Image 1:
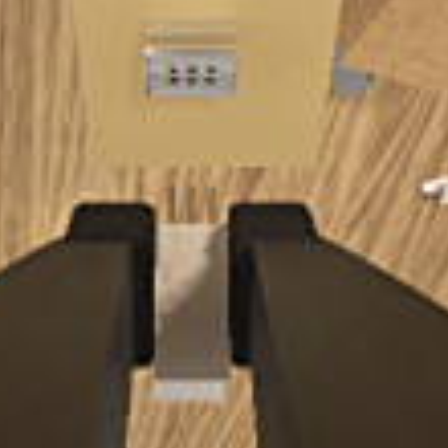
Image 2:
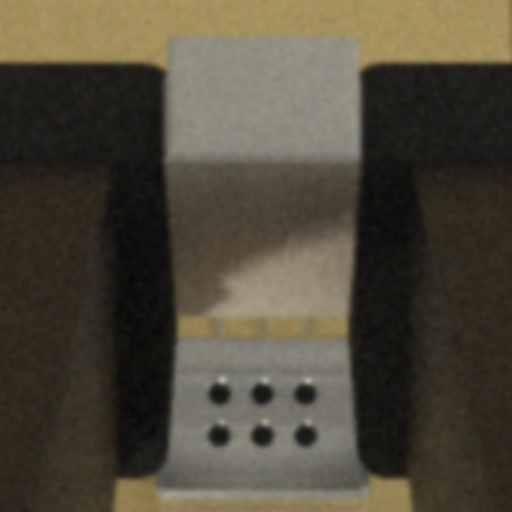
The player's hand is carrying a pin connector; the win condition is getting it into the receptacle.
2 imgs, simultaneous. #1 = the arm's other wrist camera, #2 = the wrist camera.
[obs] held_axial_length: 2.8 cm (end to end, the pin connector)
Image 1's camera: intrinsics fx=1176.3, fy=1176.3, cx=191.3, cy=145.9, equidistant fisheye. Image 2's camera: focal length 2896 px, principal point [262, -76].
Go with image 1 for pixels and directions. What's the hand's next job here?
It's lined up and straight, so slide it straight in.
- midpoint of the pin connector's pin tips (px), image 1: [191, 193]
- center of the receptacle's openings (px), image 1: [191, 76]
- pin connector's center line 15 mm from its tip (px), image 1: [191, 296]
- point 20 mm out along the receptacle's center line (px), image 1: [190, 198]
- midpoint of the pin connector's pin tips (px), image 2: [262, 302]
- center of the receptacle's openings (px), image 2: [262, 413]
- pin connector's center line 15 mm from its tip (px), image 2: [262, 199]
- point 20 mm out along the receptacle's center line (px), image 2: [264, 299]
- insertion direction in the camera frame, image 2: [-0.01, 0.45, 0.89]
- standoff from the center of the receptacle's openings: 19.2 mm
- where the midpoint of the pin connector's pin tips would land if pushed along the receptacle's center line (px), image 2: [260, 411]
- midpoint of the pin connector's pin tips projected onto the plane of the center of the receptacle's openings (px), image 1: [192, 76]

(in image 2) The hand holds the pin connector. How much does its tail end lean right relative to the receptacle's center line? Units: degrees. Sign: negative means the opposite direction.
0
